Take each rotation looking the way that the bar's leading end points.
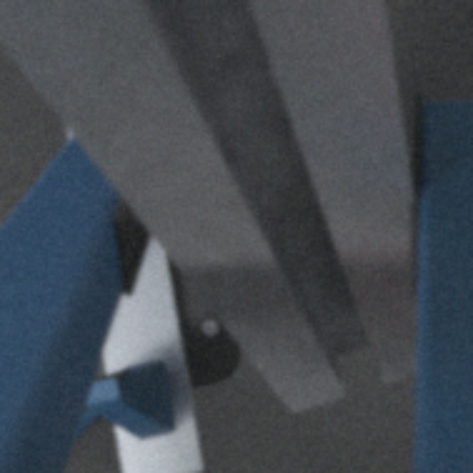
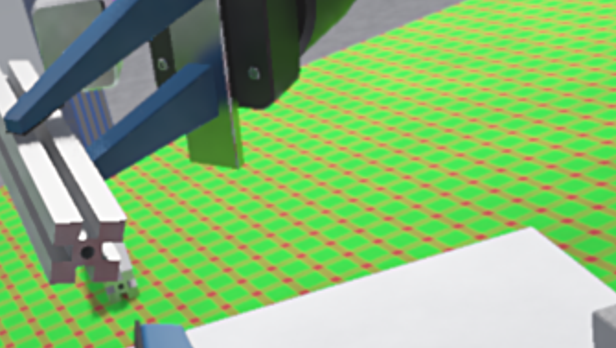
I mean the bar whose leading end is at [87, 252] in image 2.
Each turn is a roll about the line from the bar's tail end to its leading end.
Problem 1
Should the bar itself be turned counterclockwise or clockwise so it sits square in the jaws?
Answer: Clockwise
